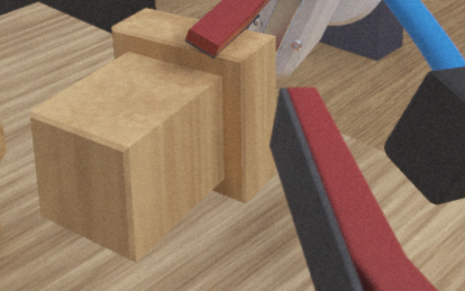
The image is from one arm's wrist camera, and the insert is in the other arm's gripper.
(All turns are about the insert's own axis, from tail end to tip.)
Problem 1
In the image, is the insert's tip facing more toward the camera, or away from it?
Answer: Toward

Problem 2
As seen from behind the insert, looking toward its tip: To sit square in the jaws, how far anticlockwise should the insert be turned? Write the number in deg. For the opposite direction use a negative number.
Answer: 22

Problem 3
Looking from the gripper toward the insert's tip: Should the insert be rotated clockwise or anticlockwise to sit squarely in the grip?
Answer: Anticlockwise

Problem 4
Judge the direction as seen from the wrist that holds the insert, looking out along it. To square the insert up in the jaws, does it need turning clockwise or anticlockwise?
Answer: Anticlockwise
